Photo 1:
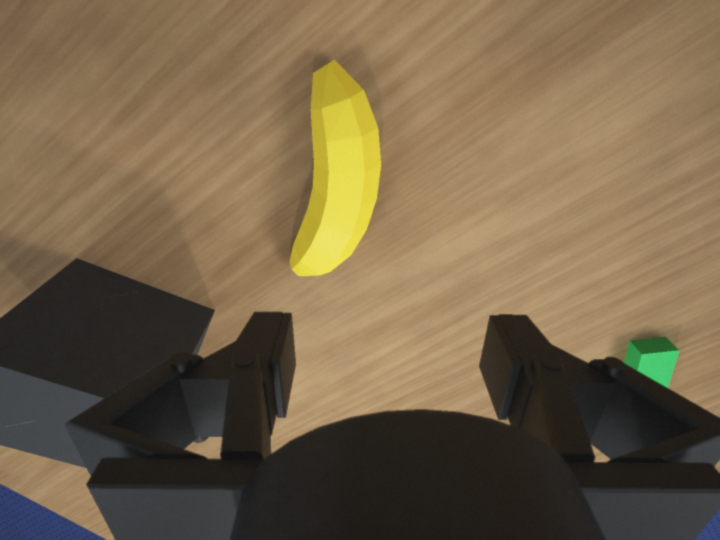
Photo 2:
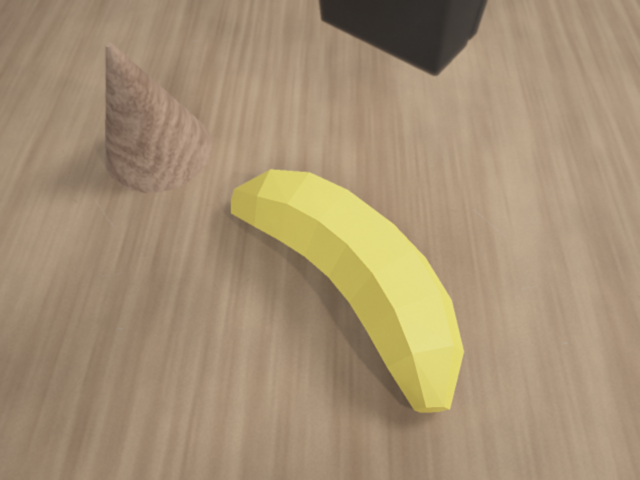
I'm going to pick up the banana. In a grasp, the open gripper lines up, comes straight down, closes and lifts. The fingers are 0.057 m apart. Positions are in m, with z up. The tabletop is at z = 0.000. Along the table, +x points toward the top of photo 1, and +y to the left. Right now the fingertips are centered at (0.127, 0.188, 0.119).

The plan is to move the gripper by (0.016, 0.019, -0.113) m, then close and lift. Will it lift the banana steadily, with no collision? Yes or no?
Yes

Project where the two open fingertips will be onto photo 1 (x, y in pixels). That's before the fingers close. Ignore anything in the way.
(285, 174) and (395, 176)
